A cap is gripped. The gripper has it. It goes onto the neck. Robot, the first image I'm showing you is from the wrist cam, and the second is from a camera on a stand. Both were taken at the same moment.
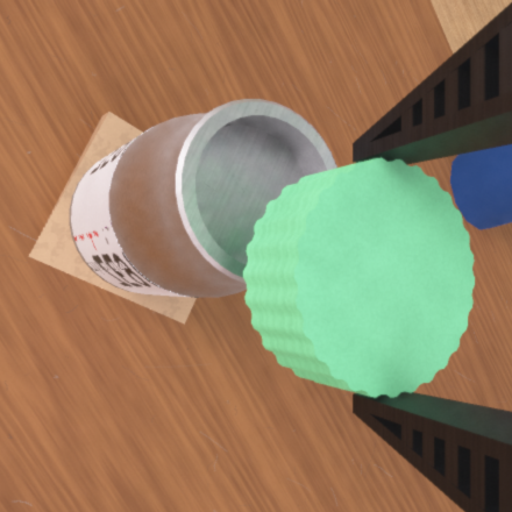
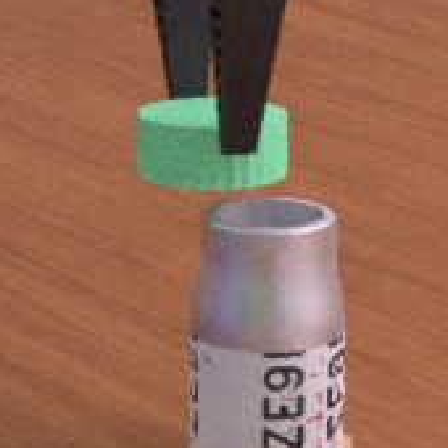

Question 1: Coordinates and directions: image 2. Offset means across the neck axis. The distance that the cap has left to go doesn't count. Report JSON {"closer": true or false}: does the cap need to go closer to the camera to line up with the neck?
{"closer": true}

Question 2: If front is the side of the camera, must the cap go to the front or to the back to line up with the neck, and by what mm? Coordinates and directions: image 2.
To the front, 16.2 mm.
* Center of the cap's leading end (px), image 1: (339, 277)
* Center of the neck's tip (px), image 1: (269, 193)
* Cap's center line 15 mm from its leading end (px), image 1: (376, 277)
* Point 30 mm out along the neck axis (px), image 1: (337, 176)
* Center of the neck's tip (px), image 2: (268, 213)
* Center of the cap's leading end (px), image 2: (212, 171)
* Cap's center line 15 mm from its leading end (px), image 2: (212, 131)
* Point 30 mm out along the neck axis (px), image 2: (269, 131)
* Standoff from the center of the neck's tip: 1.12 cm
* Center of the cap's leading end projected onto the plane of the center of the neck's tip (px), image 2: (212, 201)
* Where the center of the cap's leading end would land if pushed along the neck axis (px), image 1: (315, 277)

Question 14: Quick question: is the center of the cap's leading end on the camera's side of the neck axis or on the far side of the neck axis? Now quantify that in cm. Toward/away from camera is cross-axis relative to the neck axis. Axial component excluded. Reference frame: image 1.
1.10 cm to the far side

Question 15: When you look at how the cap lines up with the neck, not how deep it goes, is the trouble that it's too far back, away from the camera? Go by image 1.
Yes
